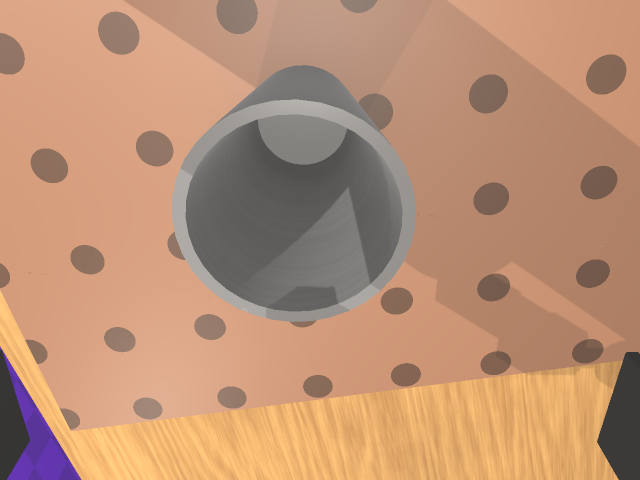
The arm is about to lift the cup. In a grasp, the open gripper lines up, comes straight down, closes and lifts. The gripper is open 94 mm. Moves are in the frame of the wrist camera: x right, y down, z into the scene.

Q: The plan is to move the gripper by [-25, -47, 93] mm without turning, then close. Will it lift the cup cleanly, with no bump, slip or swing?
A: No.

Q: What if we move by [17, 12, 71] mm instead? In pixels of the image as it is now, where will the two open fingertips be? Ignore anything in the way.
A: [212, 370] and [541, 371]
